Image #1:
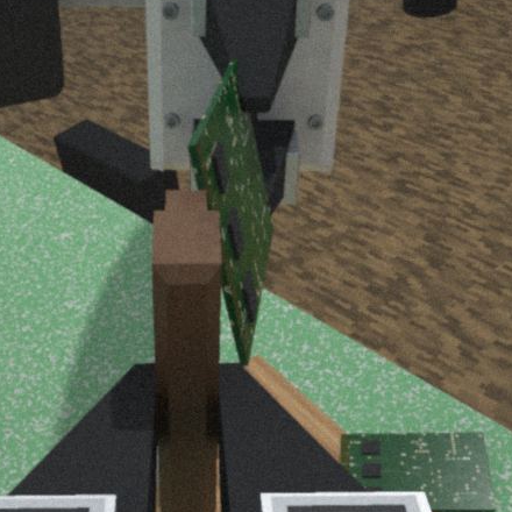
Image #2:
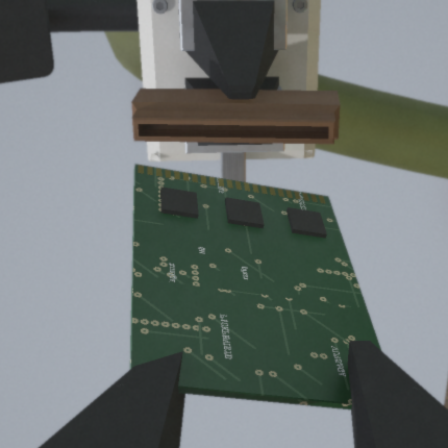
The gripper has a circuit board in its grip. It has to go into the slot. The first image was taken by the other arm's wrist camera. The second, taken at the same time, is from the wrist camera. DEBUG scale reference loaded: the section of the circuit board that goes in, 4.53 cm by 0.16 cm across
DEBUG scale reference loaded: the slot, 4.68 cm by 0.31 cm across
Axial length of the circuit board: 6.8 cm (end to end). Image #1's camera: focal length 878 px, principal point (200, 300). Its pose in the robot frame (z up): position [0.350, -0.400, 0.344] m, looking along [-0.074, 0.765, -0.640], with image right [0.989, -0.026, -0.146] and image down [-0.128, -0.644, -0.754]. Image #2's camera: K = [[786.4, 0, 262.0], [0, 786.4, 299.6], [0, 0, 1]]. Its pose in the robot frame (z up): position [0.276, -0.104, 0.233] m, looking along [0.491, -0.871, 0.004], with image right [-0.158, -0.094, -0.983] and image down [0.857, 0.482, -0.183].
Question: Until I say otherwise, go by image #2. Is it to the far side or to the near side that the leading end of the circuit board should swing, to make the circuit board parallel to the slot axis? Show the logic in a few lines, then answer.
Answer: Leading end at (233, 182)
50 mm back along its center line: (258, 325)
If it were straight, that would be at (216, 288)
The difference has a component of 32.8 px to the far side
At about 4.92 px/mm, that's 32.8 / 4.92 = 6.7 mm
Its rear end leans asin(6.7 / 50) = 8° that way, so its leading end points to the near side
Answer: far side
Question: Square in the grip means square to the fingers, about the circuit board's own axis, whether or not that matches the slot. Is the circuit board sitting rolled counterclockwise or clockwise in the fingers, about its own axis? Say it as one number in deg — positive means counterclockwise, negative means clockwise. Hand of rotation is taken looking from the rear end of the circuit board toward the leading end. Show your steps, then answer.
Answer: Across its leading end, its midline runs from (136, 166) to (325, 198)
Square in the fingers, that would run from (135, 188) to (330, 177)
So it's rolled about 14° clockwise
Answer: -14
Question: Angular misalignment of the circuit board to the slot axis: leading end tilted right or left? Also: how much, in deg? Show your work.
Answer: Leading end at (233, 182)
50 mm back along its center line: (258, 325)
If it were straight, that would be at (216, 288)
The difference has a component of 49.3 px right
At about 5.69 px/mm, that's 49.3 / 5.69 = 8.7 mm
Its rear end leans asin(8.7 / 50) = 10° that way, so its leading end points left
Answer: 10 deg left
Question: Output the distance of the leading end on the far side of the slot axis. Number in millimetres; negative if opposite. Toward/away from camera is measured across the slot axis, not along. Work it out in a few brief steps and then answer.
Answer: Image #2: leading end at (233, 182), slot at (233, 131)
Image #1: leading end at (219, 262), slot at (186, 320)
Let g be the gap along the axis, d the offset away from image #2's camera, and s the offset to the right in image #2
s ≈ 2.3 mm
In image #2 it looks 11.2 mm out along the axis: 0.31 g + 0.95 d - 0.02 s = 11.2
In image #1 it looks 10.6 mm out along the axis: 0.61 g + 0.15 d - 0.78 s = 10.6
Solving: g = 18.9 mm, d = 5.7 mm
Answer: 5.7
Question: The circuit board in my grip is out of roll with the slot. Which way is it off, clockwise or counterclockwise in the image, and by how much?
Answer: Clockwise, by 14°.
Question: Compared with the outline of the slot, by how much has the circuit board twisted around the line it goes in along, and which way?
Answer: Clockwise, 14°.
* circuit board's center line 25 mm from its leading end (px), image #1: (234, 211)
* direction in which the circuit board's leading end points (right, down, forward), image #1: [-0.15, 0.46, -0.87]
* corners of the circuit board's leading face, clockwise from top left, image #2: (136, 163), (327, 195), (324, 201), (135, 169)
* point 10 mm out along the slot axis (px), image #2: (230, 144)
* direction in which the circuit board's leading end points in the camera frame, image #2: [-0.12, -0.63, 0.77]
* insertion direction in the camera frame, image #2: [0.03, -0.49, 0.87]
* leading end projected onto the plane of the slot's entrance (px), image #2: (238, 155)
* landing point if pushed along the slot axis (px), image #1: (223, 326)
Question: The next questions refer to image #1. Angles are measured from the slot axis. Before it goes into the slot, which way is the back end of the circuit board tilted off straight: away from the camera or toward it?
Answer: The back end is tilted 9° away from the camera.
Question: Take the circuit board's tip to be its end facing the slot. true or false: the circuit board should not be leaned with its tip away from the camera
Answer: false
